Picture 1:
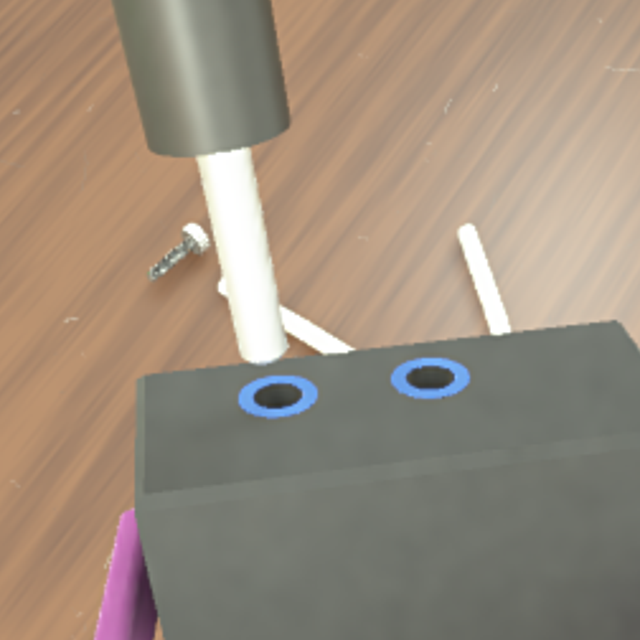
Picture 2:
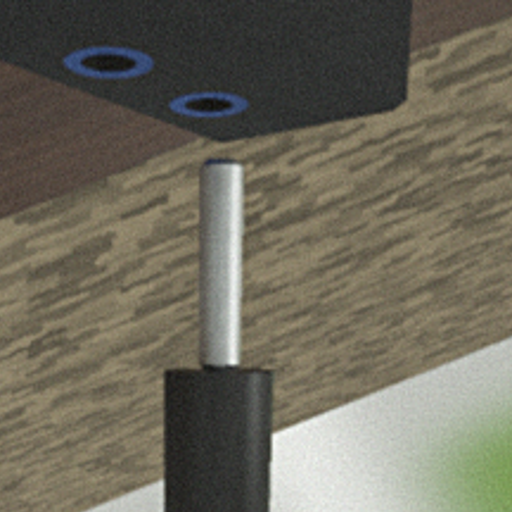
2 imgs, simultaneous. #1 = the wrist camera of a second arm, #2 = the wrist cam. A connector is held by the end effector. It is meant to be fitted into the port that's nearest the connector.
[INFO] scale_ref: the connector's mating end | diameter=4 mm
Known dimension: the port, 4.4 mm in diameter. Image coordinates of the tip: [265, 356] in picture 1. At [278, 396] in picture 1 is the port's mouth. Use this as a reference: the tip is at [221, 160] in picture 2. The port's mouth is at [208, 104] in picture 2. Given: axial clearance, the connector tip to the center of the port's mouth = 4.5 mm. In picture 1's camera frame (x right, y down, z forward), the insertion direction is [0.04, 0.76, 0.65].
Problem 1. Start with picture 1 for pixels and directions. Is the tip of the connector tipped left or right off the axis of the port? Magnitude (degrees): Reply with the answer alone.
right, 4.5°
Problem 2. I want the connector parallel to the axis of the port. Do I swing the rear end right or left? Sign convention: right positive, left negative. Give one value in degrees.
+4.5
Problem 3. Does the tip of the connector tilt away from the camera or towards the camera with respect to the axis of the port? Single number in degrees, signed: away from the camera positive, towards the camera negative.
-3.1
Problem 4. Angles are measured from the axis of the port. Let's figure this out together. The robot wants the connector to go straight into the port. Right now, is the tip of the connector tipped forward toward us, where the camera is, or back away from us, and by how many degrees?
Forward toward us, 3.1 degrees.
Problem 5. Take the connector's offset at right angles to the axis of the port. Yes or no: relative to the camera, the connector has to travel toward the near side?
No
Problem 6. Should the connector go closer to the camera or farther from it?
Farther
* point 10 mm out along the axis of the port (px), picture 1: [265, 288]
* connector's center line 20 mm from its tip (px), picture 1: [213, 104]
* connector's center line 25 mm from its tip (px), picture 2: [217, 445]
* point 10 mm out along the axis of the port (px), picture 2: [207, 227]
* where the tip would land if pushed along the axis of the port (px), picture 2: [222, 104]
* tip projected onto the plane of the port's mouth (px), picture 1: [271, 402]
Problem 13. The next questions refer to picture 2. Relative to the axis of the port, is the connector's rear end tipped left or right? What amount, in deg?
left, 0.1°
